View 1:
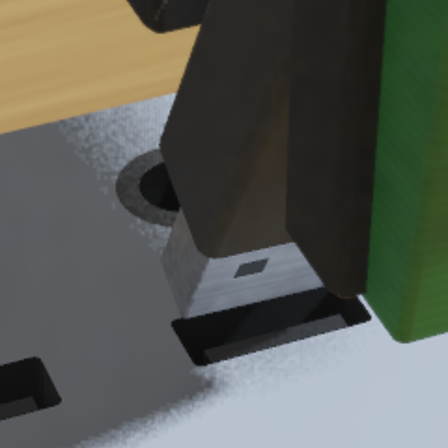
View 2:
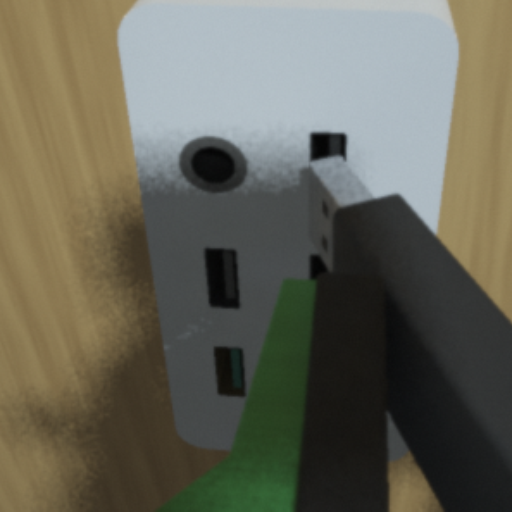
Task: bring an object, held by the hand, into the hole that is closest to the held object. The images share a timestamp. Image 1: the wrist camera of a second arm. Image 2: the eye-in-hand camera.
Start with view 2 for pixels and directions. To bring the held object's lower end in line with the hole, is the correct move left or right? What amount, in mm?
0 mm
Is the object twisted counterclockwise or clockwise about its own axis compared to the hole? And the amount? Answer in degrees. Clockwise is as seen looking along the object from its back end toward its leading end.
0 deg
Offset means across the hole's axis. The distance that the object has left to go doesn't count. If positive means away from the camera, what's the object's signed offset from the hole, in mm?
+1 mm
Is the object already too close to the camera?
No
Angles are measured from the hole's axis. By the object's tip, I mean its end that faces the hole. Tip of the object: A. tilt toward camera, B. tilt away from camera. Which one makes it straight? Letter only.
A
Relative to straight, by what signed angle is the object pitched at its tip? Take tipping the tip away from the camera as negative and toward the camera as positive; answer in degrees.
-4°
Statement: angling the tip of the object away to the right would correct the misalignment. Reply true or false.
true
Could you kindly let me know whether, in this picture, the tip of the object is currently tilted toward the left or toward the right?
The tip is tilted toward the left.
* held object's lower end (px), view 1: (257, 269)
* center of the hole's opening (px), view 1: (271, 320)
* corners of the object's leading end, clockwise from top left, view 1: (158, 258), (331, 219), (355, 280), (181, 321)
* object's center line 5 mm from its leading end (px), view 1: (276, 232)
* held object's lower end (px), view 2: (324, 196)
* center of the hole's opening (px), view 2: (327, 170)
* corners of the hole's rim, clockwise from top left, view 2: (309, 131), (347, 133), (344, 207), (309, 206)
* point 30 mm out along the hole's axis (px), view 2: (311, 355)
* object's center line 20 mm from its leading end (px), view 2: (396, 301)
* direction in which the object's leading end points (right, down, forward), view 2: [-0.36, -0.42, 0.83]
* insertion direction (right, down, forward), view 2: [0.08, -0.49, 0.87]
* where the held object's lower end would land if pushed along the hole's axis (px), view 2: (325, 176)
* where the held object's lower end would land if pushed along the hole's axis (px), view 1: (256, 322)
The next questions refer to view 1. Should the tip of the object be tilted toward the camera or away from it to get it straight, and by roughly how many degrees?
Toward the camera, 23°
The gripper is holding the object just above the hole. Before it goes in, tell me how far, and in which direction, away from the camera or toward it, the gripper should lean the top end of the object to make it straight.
23 degrees, away from the camera
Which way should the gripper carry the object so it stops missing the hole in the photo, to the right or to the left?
It should carry it to the right.
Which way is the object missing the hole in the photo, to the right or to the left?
It's missing it to the left.
